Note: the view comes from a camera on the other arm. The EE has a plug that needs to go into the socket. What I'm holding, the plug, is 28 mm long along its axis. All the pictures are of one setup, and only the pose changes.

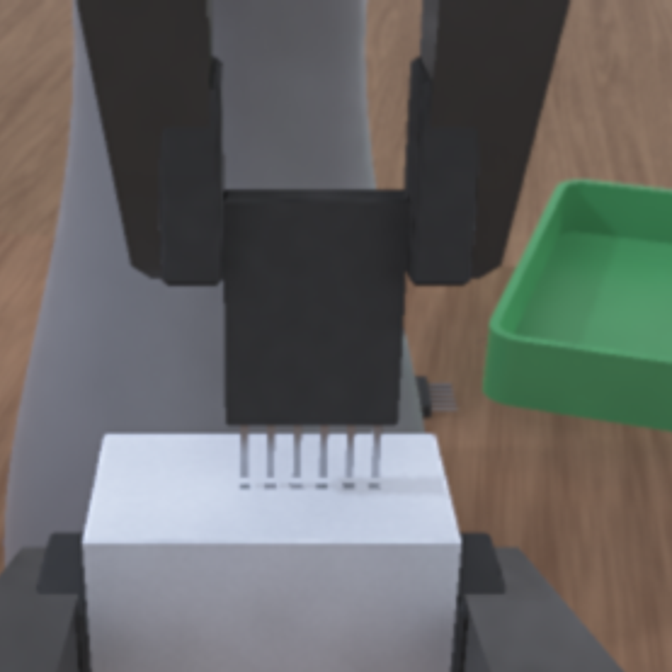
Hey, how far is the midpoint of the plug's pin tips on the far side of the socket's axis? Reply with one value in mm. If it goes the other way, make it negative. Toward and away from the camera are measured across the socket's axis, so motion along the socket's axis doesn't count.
0
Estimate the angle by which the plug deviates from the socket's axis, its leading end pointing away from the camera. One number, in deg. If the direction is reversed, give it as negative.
0
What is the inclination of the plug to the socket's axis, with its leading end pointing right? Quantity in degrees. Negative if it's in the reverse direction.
0
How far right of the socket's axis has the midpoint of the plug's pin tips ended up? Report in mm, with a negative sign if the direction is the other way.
0
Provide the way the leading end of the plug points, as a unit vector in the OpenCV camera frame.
[0.00, 0.85, 0.53]
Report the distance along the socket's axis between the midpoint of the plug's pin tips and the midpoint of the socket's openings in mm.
1 mm

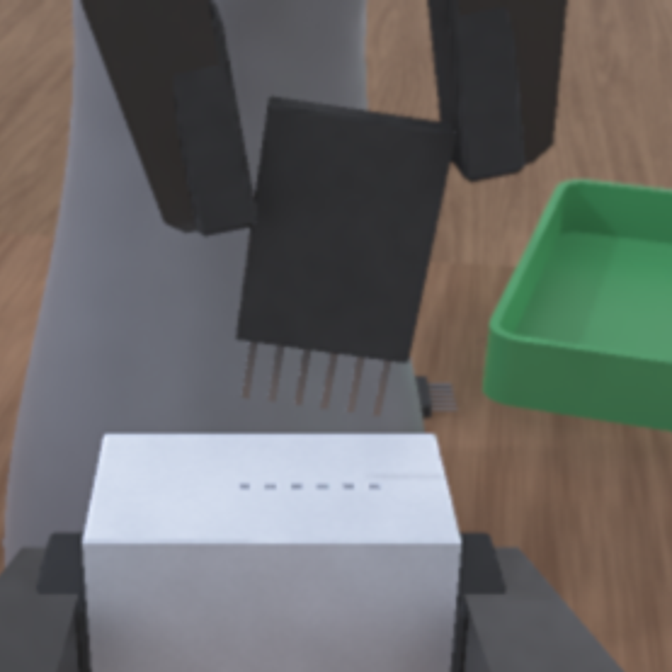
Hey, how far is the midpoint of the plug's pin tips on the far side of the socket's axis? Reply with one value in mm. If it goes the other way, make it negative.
2
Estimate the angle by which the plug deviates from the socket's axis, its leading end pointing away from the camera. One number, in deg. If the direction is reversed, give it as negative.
0
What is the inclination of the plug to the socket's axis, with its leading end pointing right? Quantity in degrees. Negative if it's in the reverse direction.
-8
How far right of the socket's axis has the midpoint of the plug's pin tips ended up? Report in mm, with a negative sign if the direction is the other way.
0
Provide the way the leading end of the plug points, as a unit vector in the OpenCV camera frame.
[-0.14, 0.84, 0.53]
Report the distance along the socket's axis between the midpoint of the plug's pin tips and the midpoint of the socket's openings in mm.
8 mm

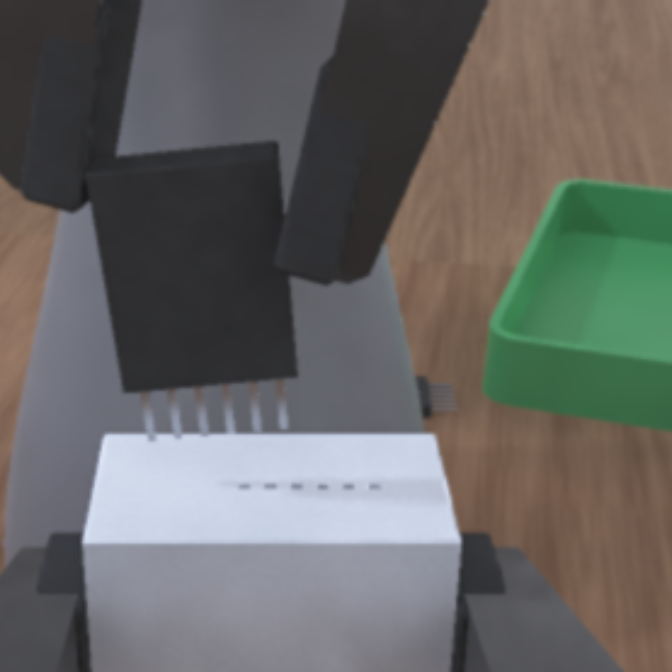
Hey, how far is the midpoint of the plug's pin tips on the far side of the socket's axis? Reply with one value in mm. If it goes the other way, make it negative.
1
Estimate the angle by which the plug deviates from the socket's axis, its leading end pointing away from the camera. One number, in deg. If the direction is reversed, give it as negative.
8
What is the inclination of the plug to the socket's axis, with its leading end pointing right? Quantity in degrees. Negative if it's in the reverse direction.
5
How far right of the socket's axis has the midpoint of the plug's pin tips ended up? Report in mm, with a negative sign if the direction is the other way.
-9
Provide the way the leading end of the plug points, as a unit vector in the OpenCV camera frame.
[0.09, 0.77, 0.63]
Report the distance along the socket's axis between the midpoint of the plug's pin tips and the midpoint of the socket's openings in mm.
5 mm

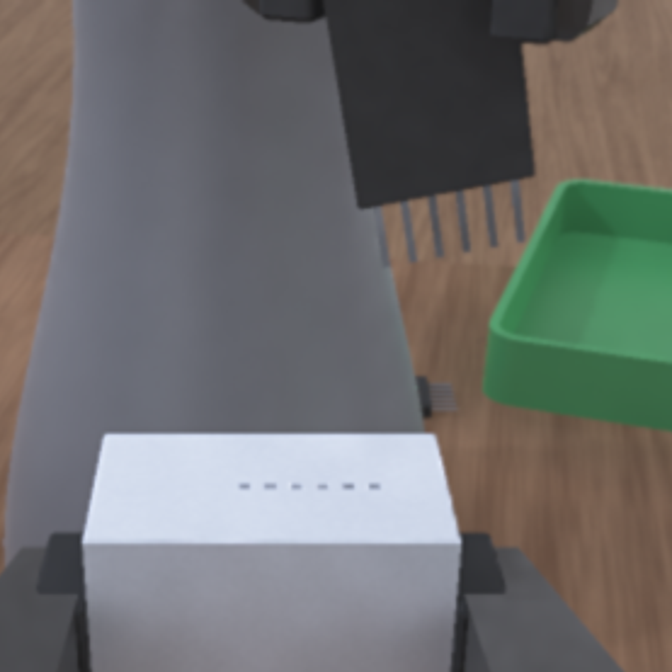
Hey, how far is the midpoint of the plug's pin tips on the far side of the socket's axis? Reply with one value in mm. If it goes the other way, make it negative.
8
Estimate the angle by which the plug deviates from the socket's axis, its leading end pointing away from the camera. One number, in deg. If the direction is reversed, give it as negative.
0
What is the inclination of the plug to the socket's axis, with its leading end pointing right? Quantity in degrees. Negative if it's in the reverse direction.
11
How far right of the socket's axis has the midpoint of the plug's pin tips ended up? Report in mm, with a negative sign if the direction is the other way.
13
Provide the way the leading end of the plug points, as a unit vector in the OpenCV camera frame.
[0.20, 0.84, 0.50]
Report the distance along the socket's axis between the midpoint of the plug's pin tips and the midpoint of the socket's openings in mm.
21 mm

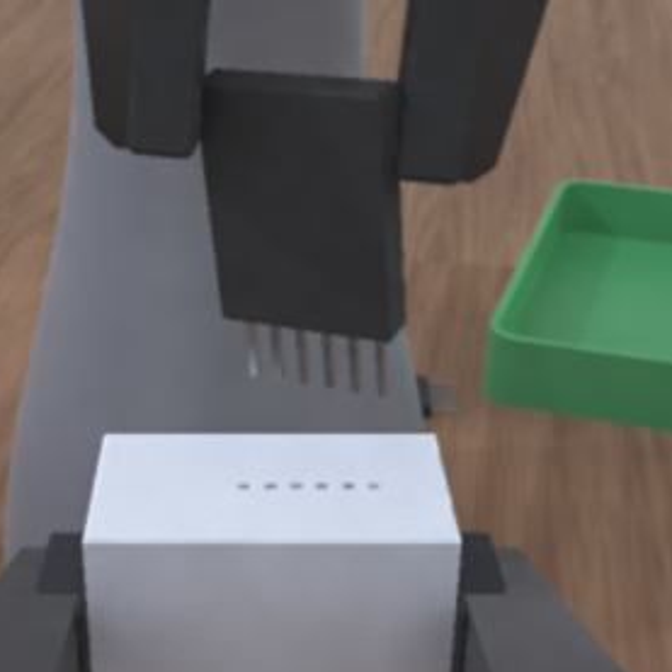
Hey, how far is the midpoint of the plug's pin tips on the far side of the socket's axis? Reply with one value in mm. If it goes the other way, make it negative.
-4
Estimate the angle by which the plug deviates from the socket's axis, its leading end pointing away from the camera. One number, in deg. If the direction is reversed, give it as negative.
7
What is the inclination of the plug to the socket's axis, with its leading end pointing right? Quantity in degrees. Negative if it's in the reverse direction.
5
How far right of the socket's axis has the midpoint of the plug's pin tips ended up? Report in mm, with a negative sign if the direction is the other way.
1
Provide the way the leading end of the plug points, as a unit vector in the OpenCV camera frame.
[0.10, 0.77, 0.63]
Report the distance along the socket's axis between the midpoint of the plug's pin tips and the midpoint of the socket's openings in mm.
12 mm

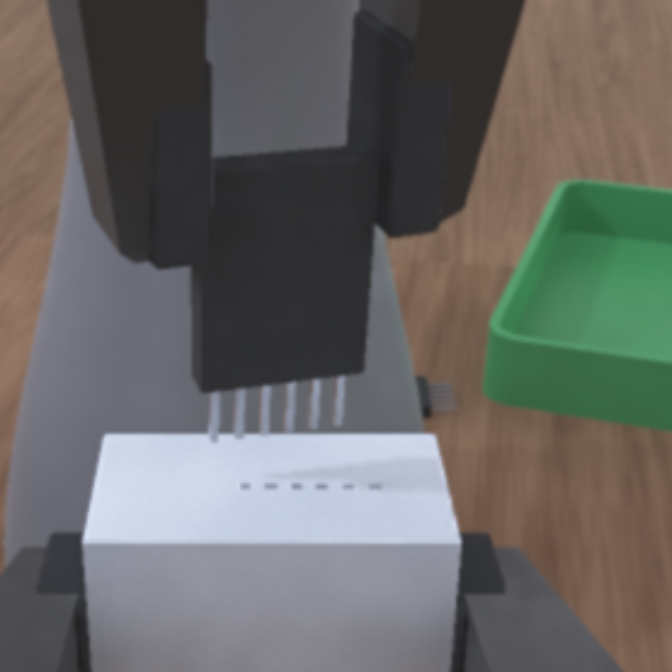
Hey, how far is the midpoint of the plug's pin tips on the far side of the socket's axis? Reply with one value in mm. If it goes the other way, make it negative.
4
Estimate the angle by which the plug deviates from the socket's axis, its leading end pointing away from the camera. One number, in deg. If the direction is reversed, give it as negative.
5
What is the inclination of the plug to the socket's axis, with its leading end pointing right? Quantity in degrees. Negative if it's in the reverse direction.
-1
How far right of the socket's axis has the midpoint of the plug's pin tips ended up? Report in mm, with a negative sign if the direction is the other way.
-3
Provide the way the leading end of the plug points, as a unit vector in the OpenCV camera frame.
[-0.02, 0.80, 0.61]
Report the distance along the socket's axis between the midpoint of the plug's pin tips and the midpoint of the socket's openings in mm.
4 mm

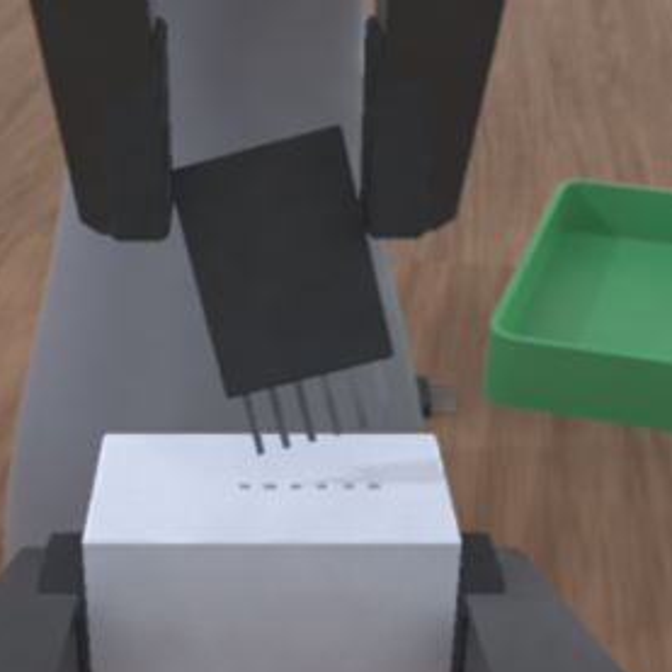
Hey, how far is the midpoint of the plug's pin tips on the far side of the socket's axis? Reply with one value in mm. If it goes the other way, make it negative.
1
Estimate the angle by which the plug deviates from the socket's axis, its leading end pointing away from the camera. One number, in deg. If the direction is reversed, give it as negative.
-14
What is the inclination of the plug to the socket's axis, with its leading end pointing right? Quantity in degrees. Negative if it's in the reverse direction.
15
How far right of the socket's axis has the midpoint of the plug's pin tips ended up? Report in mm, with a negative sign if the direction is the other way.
1
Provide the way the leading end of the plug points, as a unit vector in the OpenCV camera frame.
[0.25, 0.93, 0.28]
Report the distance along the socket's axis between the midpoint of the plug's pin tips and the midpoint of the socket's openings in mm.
5 mm

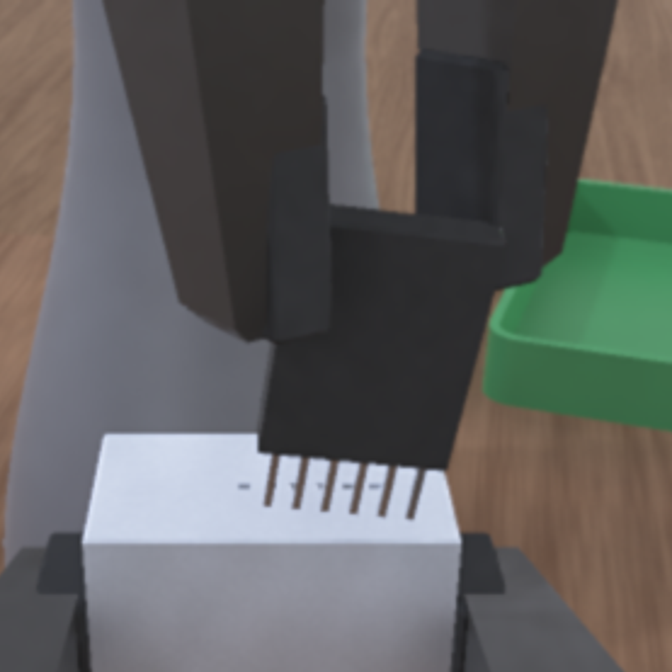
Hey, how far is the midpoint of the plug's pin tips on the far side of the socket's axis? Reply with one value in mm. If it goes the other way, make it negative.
-14
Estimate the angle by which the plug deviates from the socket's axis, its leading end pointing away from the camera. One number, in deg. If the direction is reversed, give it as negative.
8
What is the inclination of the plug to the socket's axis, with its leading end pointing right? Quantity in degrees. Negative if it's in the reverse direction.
-8
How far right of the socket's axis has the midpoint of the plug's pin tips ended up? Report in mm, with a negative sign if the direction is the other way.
3
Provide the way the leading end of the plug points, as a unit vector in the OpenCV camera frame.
[-0.13, 0.76, 0.64]
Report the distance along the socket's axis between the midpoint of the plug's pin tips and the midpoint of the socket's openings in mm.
5 mm
